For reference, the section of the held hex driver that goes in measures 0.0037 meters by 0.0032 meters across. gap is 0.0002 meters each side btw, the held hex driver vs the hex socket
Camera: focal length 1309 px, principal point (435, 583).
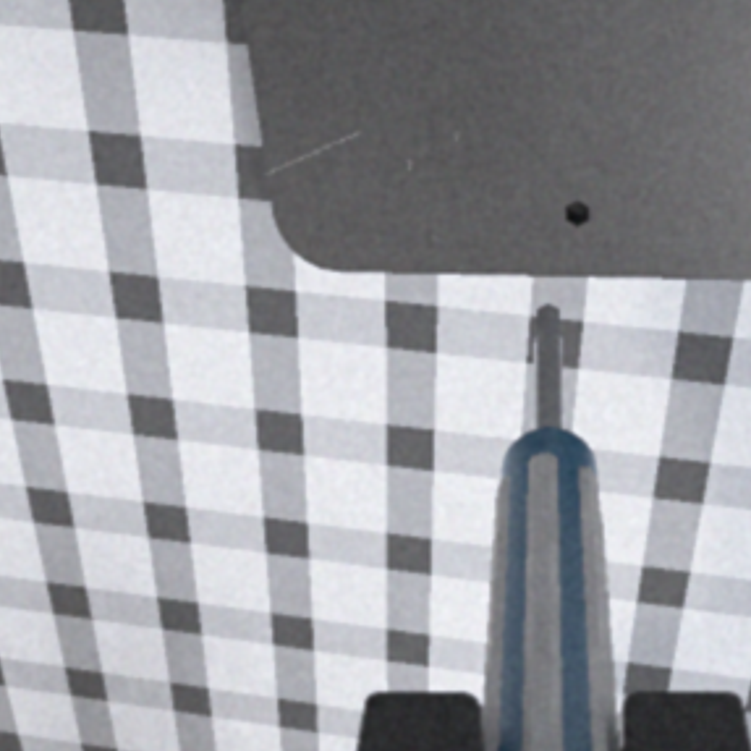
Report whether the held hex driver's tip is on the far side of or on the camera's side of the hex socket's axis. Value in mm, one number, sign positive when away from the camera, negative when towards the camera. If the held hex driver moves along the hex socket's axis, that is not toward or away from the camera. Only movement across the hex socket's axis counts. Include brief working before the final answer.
Tip at (548, 314), hex socket at (577, 213)
Gap along the axis ≈ 31.3 mm
Pushed straight in, it lands at (571, 223)
Its miss has a component of 10.8 px away from the camera
Scale that way ≈ 6.04 px/mm
Offset = 10.8 / 6.04 = 1.8 mm
=> 1.8

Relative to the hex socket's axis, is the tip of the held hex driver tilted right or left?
Left

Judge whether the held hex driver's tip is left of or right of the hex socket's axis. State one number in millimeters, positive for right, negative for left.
-0.6

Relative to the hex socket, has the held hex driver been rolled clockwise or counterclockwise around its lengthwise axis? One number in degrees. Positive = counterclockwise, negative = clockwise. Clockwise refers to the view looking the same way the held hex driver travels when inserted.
0

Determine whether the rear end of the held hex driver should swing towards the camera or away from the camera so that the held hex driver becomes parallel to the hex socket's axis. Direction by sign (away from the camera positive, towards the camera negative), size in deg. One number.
7

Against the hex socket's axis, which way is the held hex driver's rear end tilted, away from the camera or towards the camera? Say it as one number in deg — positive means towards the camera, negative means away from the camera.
7

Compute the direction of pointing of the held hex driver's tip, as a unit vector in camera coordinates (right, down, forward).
[0.07, -0.55, 0.83]

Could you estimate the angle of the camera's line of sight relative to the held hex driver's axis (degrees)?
22

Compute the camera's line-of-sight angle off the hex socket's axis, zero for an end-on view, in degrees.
23

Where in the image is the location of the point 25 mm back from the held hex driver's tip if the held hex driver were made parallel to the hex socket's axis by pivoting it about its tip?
(525, 406)

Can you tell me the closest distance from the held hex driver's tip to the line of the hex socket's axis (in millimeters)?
1.9
